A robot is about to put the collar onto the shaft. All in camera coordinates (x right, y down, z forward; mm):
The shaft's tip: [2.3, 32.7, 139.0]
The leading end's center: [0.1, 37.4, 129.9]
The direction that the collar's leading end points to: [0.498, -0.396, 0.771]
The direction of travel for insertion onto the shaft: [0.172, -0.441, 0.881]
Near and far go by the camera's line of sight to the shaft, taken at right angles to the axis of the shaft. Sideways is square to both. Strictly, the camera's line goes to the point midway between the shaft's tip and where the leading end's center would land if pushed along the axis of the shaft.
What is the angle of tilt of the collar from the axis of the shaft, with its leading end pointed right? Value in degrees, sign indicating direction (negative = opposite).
20
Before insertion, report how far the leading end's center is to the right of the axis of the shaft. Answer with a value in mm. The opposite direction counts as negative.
-0.4
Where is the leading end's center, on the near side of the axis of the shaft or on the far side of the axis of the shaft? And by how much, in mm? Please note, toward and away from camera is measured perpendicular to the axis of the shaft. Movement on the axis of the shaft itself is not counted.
far side, 0.2 mm
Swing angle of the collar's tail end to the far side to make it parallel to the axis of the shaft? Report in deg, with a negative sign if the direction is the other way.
-4
